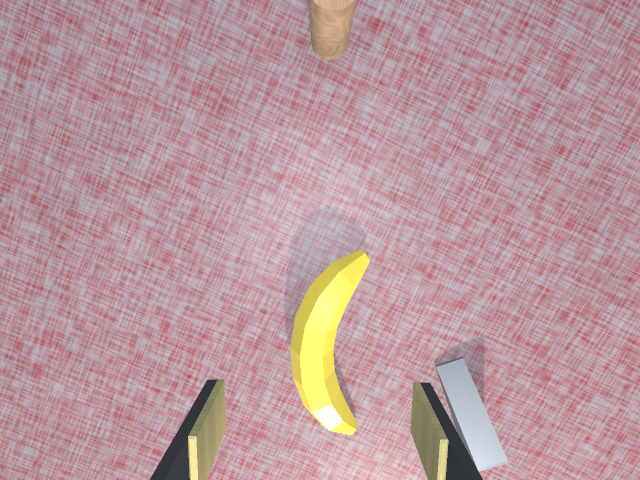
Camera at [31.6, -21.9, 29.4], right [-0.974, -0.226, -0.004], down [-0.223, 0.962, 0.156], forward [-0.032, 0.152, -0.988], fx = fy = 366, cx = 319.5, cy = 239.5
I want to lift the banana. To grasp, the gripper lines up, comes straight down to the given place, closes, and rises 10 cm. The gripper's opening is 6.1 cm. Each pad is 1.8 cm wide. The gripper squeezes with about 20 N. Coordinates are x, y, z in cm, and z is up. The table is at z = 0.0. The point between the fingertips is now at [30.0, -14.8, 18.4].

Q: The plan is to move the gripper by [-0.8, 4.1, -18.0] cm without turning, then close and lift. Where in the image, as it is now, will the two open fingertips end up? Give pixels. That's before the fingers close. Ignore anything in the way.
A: [282, 320] and [355, 321]

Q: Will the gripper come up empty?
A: No

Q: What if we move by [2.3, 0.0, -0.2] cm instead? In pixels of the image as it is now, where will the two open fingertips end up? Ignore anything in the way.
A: [159, 385] and [344, 388]

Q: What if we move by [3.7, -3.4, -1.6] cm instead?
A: [153, 267] and [325, 269]

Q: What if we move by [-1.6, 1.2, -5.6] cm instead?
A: [282, 363] and [407, 365]

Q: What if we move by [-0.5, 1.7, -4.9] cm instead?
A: [255, 376] and [386, 378]
